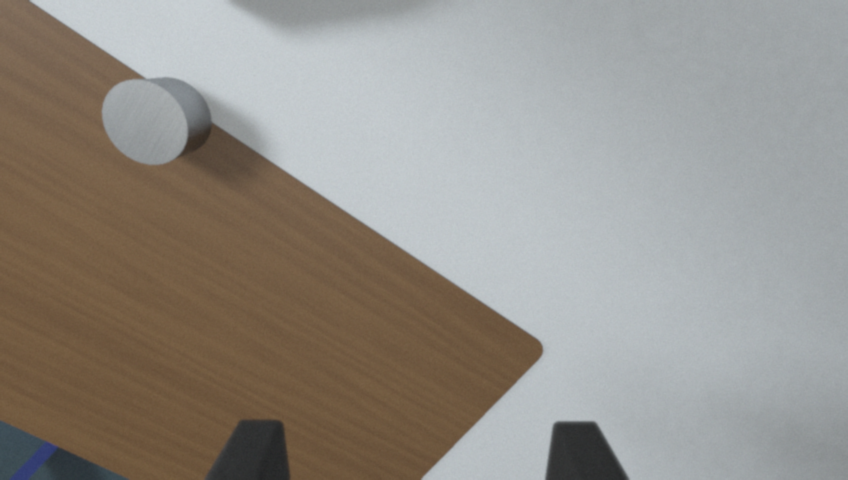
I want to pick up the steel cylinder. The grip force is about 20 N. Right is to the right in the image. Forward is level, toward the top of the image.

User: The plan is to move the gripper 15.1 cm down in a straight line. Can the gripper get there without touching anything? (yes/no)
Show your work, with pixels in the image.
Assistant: Path of the gripper's tip: (418, 450) to (420, 231)
Height above the table: 14.6 cm to -0.5 cm
After 14.7 cm, a finger hits the table at (341, 218).
Answer: no
